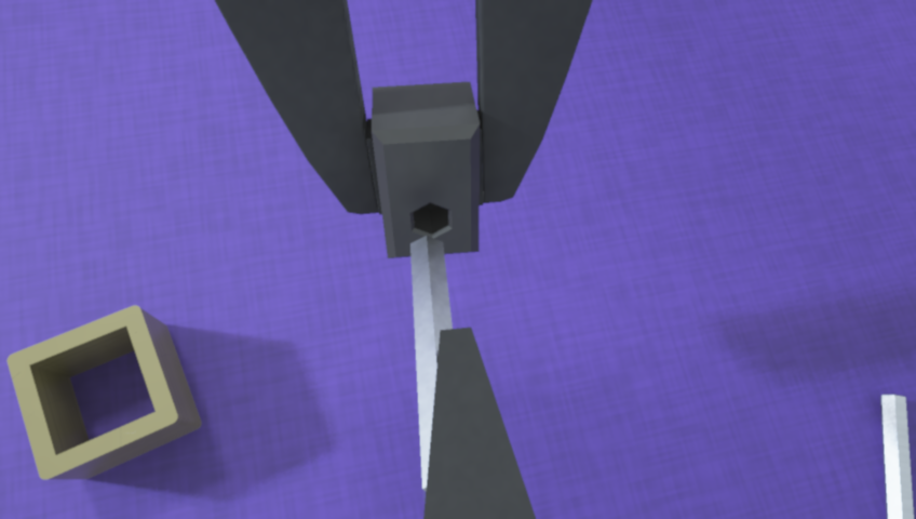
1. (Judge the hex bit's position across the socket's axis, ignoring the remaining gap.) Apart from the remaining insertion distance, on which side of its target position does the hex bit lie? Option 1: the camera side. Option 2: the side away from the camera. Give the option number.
1

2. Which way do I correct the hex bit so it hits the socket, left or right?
right

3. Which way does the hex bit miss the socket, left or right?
left

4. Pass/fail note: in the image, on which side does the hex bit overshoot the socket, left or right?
Left
